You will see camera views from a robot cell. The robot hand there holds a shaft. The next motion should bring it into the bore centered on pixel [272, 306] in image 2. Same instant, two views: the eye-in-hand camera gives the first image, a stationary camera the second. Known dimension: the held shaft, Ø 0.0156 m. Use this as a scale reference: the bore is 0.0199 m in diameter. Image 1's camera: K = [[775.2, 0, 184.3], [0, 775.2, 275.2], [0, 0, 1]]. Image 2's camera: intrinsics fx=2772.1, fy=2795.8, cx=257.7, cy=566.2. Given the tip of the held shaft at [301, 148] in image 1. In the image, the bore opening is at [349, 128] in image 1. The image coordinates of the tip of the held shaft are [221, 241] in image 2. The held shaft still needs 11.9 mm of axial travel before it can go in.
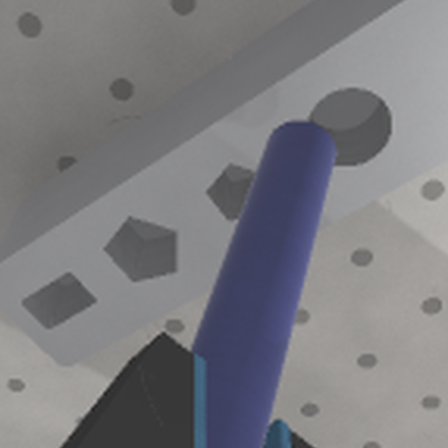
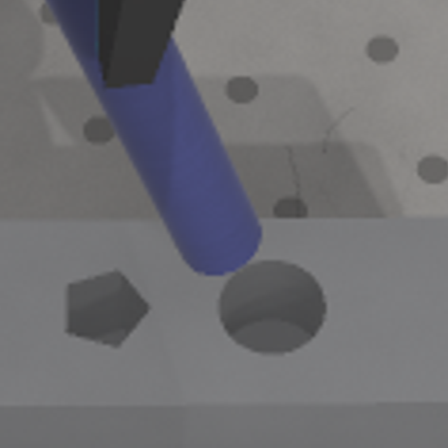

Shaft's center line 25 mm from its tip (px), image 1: [280, 216]
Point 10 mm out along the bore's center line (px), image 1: [352, 146]
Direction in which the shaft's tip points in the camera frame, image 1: [0.27, -0.66, 0.70]
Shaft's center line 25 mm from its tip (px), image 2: [185, 168]
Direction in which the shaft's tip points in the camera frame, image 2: [0.24, 0.40, 0.89]
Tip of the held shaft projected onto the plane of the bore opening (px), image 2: [222, 275]
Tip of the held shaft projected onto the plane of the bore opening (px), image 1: [300, 126]

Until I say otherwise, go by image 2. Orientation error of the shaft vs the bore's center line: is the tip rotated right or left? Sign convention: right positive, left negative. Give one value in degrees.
+14

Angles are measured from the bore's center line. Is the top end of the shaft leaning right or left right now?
Left

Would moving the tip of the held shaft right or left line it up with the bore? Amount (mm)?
9.2 mm right

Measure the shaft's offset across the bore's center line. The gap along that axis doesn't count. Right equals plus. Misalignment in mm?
-9.2 mm

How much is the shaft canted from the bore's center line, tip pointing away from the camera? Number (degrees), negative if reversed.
+1

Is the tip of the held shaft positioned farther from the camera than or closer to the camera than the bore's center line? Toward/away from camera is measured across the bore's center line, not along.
Farther

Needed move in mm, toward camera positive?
6.8 mm
